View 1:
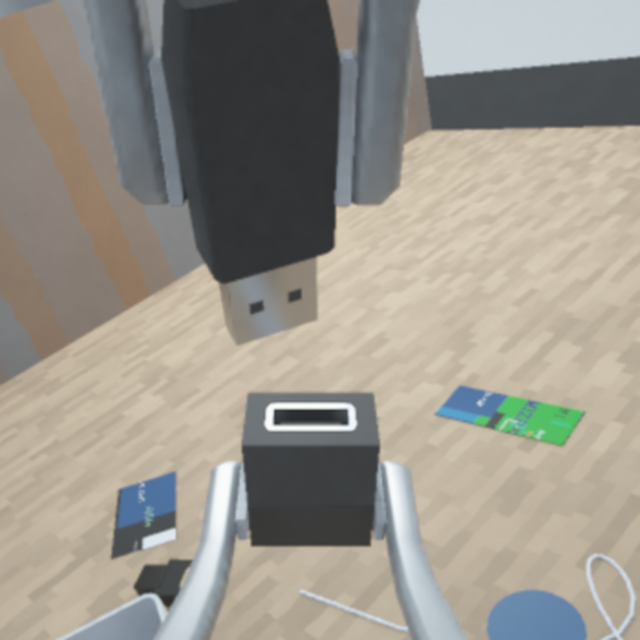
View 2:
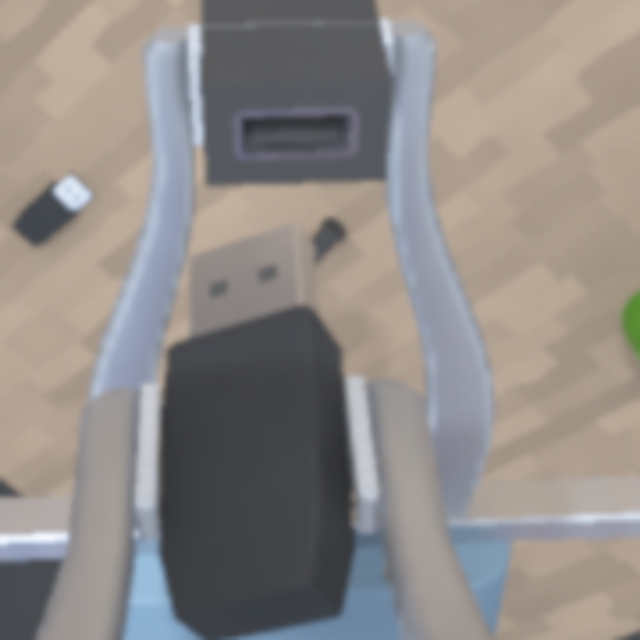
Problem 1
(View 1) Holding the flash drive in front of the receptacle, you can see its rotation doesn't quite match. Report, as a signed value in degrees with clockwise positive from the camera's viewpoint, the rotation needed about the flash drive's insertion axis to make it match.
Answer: +24 degrees
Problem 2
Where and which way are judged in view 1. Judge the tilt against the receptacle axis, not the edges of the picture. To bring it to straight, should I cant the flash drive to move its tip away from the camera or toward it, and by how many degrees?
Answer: Tip toward the camera, 12°
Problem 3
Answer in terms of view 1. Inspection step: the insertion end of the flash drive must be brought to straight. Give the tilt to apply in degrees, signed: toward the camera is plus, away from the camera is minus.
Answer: 12°
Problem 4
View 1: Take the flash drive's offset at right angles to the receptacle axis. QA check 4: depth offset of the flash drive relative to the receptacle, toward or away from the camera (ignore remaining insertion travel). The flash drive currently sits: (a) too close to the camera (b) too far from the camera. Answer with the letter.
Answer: a
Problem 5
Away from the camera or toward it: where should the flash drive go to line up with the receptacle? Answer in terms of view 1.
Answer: Away from it
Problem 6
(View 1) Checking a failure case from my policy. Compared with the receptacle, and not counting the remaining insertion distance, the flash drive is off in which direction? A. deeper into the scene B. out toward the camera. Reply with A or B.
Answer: B
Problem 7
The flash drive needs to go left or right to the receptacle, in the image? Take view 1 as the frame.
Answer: Right
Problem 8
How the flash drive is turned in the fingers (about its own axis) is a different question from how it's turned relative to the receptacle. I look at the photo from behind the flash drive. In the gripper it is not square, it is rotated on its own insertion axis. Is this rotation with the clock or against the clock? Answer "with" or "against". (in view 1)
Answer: against
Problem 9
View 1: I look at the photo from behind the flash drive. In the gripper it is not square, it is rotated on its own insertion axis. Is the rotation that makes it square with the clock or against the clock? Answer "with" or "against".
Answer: with
